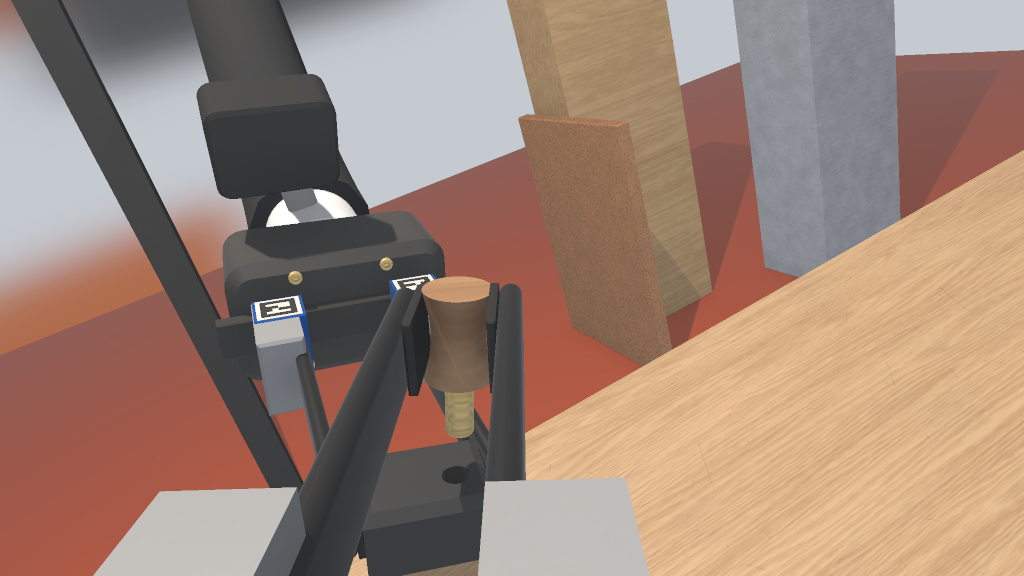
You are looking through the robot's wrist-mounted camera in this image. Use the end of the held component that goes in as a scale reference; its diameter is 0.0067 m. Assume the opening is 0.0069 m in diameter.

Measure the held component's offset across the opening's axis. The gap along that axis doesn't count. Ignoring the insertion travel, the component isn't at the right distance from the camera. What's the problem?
It's too far from the camera.
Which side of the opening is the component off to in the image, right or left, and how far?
Right, 1 mm
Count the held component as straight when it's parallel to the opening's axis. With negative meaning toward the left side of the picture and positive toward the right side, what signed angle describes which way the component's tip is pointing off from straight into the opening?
-2°
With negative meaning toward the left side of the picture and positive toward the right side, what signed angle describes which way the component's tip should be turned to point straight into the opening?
+2°
